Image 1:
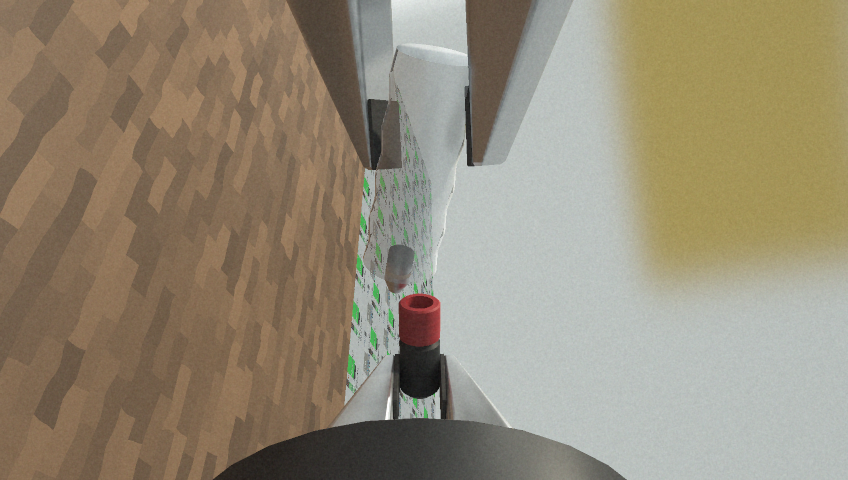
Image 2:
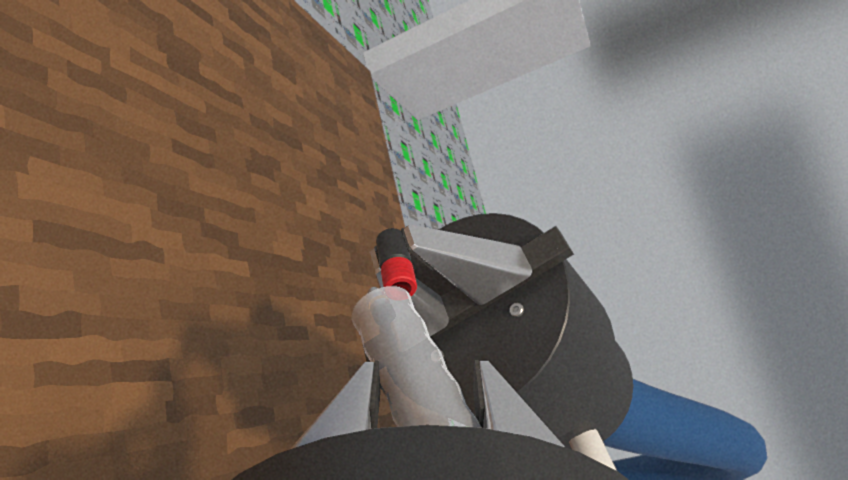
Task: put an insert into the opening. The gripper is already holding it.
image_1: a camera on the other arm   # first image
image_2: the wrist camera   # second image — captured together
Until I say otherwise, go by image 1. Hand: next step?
Swing the insert's rear end 9.6 degrees to the left and 9.4 degrees further from the camera, pivoting on its tip. Move the insert 5.7 mm to the right and 5.7 mm nearer to the camera. Then push it straight in.
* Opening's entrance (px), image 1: (419, 302)
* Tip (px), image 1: (395, 289)
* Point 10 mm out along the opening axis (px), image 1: (419, 261)
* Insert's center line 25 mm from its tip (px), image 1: (412, 194)
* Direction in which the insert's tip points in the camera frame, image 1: [-0.17, 0.85, 0.49]
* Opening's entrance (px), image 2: (400, 289)
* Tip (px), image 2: (372, 290)
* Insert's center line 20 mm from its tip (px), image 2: (397, 343)
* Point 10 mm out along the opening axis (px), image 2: (405, 315)
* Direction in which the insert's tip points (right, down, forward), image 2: [-0.38, -0.61, 0.70]
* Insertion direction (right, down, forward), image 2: [-0.16, -0.63, 0.76]
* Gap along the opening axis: 0.5 mm
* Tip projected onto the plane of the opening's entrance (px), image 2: (372, 289)
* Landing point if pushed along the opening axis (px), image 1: (395, 291)

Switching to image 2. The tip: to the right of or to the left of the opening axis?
Left
